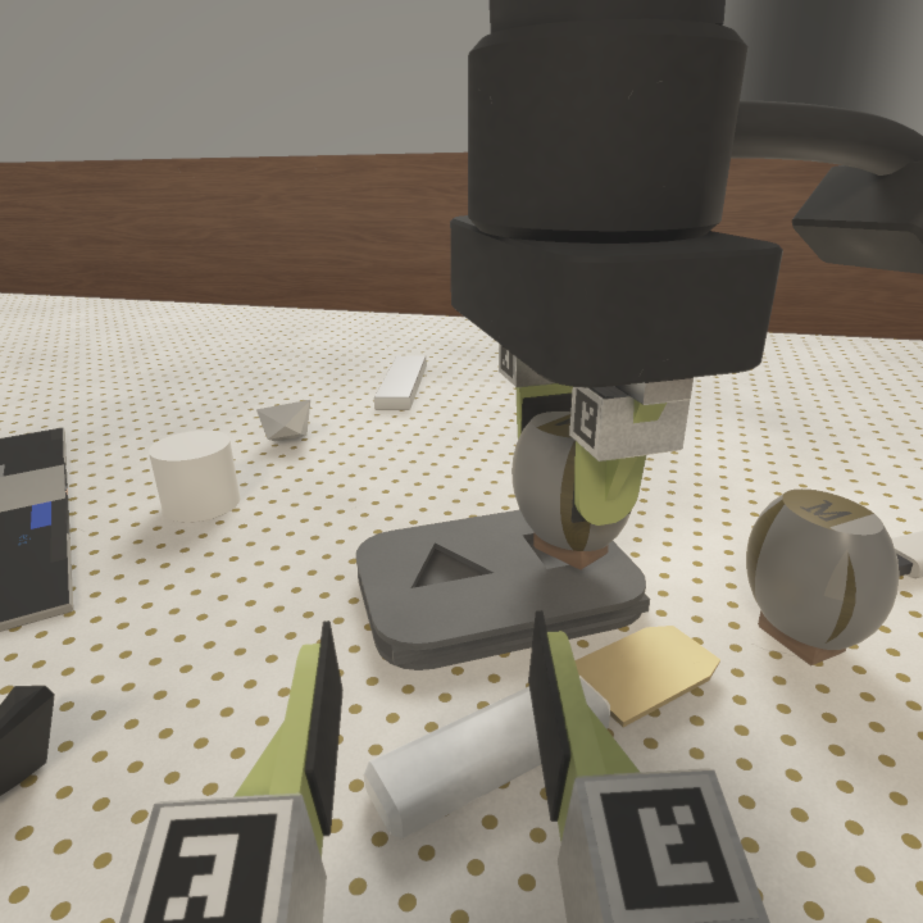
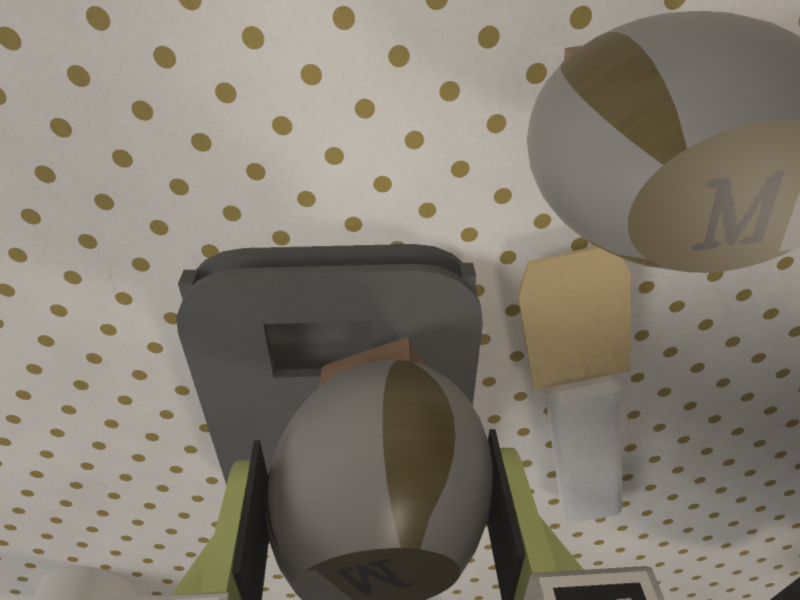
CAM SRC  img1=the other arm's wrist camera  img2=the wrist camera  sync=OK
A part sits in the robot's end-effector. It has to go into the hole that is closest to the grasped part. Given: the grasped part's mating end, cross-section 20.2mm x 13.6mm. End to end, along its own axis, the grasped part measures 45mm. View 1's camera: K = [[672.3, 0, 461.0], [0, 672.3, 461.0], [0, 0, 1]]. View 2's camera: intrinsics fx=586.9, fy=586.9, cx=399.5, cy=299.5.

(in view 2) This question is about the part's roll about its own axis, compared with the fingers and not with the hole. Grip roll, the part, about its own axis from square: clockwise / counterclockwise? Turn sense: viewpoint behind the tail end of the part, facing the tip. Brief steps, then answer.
Across its tip, its midline runs from [339, 383] to [419, 356]
Square in the fingers, that would run from [334, 370] to [423, 369]
So it's rolled about 25° counterclockwise
So: counterclockwise
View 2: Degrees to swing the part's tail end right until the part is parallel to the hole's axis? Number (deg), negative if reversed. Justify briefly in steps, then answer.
Tip at [378, 370]
30 mm back along its center line: [377, 496]
If it were straight, that would be at [382, 493]
The difference has a component of 4.7 px left
At about 5.67 px/mm, that's 4.7 / 5.67 = 0.8 mm
Its tail end leans asin(0.8 / 30) = 2° that way, so its tip points right
So: 2
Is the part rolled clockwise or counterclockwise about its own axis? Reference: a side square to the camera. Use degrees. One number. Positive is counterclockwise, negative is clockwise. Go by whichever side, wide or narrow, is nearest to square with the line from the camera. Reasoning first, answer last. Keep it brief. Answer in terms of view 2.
Across its tip, its midline runs from [339, 383] to [419, 356]
Square to the camera, that would run from [334, 370] to [423, 370]
So it's rolled about 27° counterclockwise
So: 27
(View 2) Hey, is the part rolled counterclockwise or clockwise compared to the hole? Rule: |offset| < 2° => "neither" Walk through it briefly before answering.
Across its tip, its midline runs from [339, 383] to [419, 356]
Matched to the hole, that would run from [334, 370] to [423, 369]
So it's rolled about 25° counterclockwise
So: counterclockwise
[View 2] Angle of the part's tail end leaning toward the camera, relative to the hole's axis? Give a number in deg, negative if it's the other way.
-2
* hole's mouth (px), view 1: [555, 547]
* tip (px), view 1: [570, 551]
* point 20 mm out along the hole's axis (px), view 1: [558, 497]
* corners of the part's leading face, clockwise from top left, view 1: [535, 548], [561, 534], [606, 554], [580, 570]
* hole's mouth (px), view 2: [320, 350]
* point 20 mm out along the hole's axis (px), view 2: [314, 421]
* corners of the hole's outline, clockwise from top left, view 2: [263, 324], [371, 320], [373, 374], [273, 377]
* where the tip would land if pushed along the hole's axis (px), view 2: [378, 350]
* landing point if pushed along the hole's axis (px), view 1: [569, 567]
